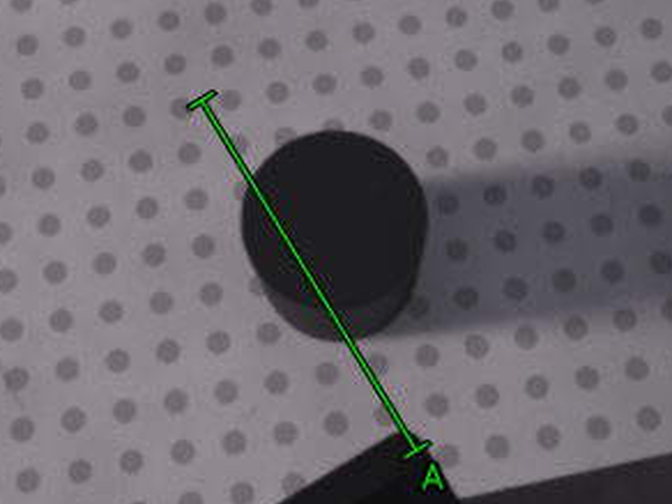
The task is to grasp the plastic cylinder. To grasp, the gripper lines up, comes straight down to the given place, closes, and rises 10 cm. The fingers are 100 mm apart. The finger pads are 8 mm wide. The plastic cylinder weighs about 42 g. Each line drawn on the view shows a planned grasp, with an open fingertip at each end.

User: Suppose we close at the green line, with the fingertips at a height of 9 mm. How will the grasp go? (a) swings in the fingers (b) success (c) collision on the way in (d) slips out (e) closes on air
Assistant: b
